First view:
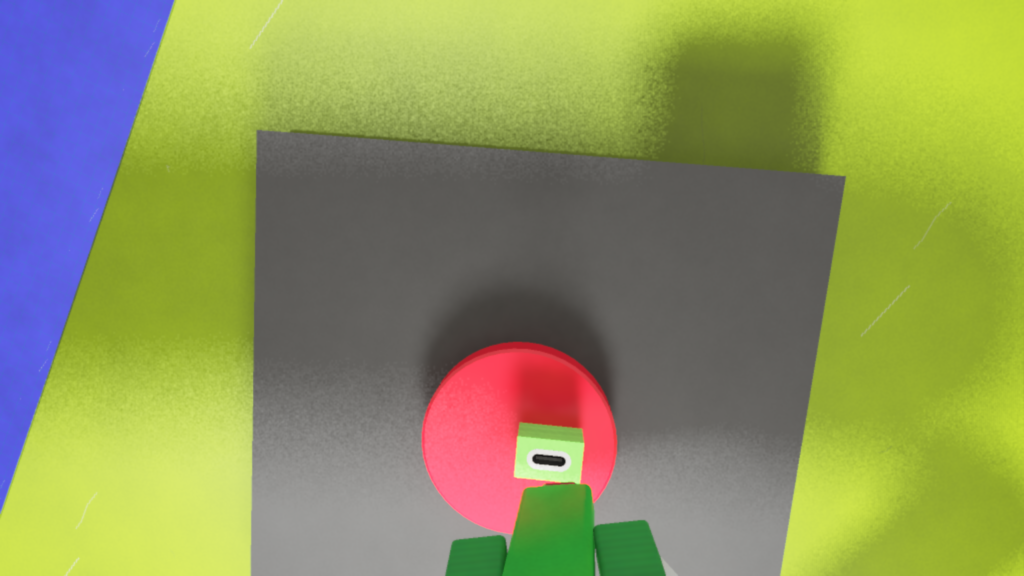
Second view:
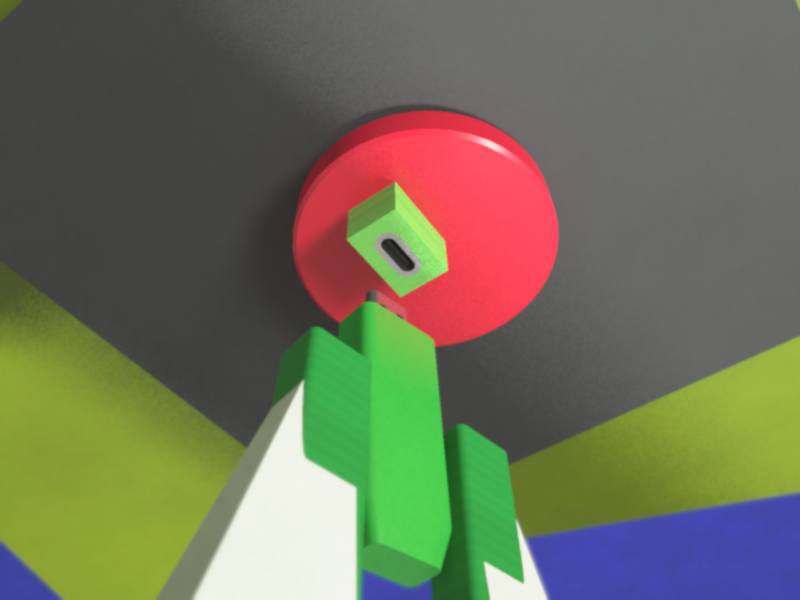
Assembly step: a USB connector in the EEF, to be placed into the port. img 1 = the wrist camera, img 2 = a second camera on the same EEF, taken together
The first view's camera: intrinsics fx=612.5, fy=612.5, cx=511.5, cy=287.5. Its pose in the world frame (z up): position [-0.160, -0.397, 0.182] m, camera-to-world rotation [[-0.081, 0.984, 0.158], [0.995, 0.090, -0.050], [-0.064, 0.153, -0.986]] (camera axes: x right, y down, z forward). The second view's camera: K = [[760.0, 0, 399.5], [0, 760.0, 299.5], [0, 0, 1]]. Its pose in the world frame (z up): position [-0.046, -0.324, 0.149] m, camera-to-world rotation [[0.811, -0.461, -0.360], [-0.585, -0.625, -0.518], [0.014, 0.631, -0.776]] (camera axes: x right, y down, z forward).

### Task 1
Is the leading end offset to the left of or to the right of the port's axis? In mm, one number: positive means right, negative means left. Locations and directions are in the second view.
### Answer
-2.2

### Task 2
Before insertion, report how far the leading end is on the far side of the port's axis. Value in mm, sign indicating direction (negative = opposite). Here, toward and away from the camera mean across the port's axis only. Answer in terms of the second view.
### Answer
-1.4

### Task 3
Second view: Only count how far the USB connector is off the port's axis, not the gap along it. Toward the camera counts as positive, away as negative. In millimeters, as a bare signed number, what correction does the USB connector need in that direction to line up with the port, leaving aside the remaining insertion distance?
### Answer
-1.4

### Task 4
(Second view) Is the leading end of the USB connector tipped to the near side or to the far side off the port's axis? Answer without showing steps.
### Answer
Near side

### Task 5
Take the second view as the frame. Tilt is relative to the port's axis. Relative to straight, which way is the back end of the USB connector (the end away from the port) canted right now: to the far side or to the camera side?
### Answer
Far side

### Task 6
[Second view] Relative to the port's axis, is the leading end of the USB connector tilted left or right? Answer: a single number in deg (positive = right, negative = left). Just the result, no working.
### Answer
-1

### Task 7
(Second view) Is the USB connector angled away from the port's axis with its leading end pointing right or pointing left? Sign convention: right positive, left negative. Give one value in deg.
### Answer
-1

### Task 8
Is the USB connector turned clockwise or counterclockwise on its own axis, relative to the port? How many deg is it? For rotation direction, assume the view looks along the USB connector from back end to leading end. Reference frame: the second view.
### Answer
Counterclockwise, 12°

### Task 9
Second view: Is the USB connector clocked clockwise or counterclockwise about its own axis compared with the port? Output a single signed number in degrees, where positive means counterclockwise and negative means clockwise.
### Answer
12

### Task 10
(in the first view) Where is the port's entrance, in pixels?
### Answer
[548, 460]

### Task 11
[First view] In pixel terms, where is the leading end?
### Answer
[559, 487]

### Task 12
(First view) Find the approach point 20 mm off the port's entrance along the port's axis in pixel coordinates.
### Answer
[548, 499]

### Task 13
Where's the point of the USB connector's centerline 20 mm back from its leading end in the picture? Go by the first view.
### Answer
[554, 532]

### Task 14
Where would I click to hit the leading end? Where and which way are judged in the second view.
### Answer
[386, 302]

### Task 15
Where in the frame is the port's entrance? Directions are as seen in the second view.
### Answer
[398, 255]

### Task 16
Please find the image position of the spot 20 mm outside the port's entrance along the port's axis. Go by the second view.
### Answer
[399, 326]

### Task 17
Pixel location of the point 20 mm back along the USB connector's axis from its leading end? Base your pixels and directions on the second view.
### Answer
[389, 394]

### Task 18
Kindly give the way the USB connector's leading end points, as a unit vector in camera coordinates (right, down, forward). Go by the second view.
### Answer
[-0.03, -0.68, 0.73]

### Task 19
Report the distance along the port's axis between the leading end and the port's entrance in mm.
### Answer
15.6 mm

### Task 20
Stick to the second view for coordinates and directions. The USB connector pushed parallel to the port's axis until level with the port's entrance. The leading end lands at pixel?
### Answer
[386, 248]

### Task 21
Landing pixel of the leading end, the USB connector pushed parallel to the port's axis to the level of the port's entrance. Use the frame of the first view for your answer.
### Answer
[558, 457]

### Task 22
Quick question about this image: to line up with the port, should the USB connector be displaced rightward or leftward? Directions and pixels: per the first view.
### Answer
It should be displaced leftward.

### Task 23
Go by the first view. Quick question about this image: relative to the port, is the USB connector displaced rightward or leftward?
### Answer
It's displaced rightward.
